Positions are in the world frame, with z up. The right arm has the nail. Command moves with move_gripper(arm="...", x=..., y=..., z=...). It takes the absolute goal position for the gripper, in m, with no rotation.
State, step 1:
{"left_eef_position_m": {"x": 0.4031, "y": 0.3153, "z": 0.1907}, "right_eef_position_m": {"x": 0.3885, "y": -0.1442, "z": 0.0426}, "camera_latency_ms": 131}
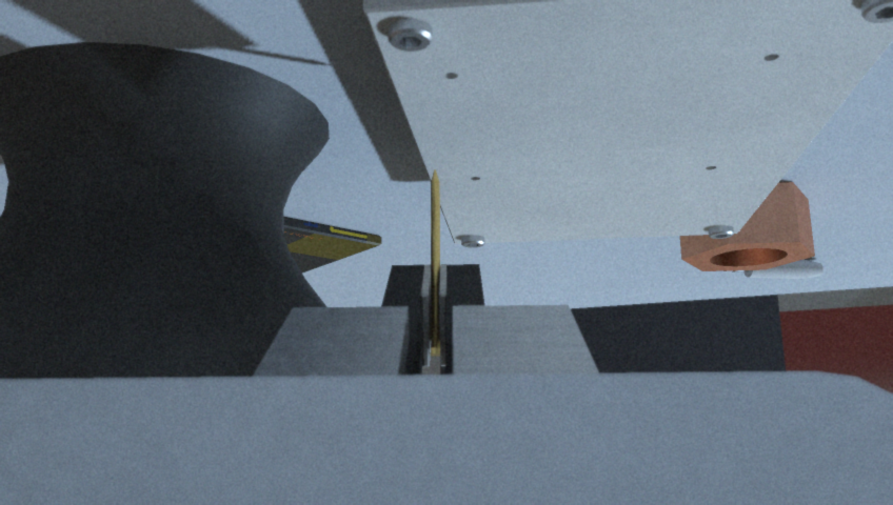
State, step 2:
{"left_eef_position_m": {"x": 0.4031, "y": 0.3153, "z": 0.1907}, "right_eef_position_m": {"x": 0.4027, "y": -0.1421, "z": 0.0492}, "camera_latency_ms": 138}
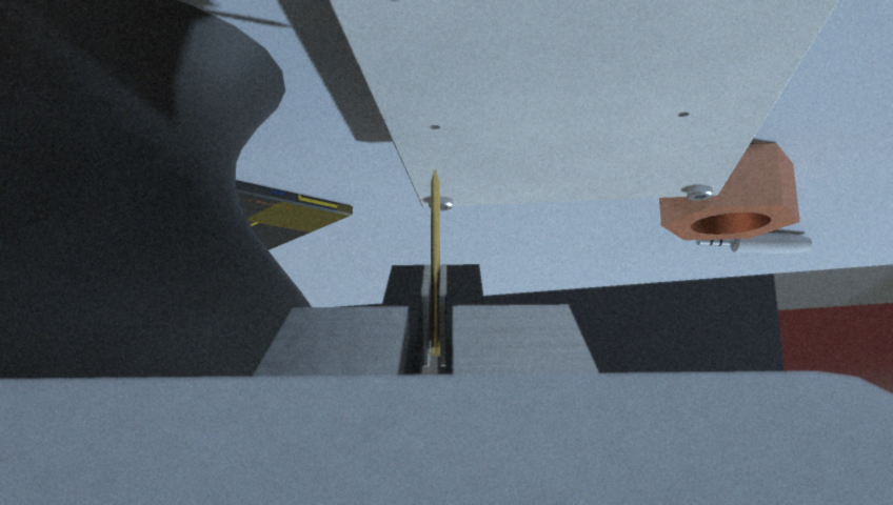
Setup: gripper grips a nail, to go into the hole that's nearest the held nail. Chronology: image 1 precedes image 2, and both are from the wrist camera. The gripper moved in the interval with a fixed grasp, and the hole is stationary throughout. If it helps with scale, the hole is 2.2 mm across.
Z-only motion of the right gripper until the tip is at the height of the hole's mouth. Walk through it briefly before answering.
Now at {"x": 0.4027, "y": -0.1421, "z": 0.0492}
Move by {"x": 0.0000, "y": 0.0000, "z": -0.0088}
x: 0.4027 + 0.0000 = 0.4027
y: -0.1421 + 0.0000 = -0.1421
z: 0.0492 - 0.0088 = 0.0404
Final answer: move_gripper(arm="right", x=0.4027, y=-0.1421, z=0.0404)
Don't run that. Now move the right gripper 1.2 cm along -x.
move_gripper(arm="right", x=0.3907, y=-0.1421, z=0.0492)
